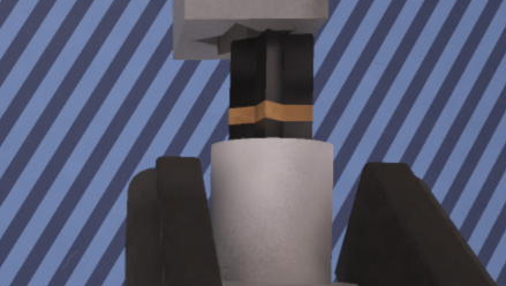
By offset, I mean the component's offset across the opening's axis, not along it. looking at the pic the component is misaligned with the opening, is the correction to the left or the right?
to the left
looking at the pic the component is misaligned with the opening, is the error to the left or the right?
to the right
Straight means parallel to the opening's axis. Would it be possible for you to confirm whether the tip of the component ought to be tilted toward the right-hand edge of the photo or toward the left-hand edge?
It ought to be tilted toward the left-hand edge.
